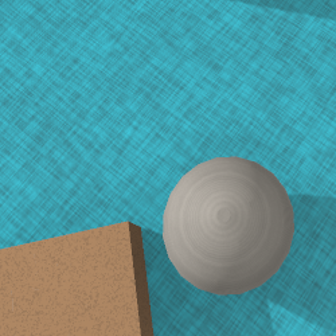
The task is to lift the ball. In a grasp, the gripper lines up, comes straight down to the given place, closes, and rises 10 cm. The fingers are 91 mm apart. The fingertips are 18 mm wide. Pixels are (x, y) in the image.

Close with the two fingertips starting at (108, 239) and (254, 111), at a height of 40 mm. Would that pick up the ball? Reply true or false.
false
